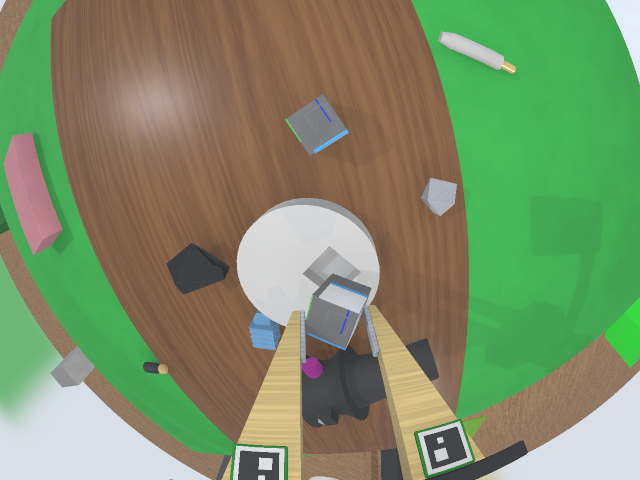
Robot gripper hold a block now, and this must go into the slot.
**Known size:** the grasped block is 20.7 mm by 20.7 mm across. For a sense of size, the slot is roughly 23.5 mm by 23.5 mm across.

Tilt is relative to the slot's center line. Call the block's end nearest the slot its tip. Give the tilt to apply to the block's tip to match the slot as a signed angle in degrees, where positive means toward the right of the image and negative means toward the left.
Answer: -16°
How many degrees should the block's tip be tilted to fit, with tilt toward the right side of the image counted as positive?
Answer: -16°
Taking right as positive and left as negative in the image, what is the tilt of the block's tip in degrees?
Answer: 16°
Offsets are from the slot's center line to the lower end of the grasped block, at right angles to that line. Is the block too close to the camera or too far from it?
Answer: Too far
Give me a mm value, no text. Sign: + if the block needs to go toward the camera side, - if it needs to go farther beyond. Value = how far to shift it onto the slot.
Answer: 3.6
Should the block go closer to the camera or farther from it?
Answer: Closer
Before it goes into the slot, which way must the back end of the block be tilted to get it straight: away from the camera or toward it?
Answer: The back end must be tilted 6° away from the camera.
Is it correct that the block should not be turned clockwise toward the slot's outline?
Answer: No
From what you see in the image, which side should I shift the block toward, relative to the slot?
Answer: The left
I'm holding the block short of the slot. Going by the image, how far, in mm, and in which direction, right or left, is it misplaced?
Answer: 9.0 mm, right
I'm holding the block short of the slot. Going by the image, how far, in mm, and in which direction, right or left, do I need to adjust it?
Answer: 9.0 mm, left
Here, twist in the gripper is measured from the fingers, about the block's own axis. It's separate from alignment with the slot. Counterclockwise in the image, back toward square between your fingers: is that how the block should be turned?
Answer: Yes
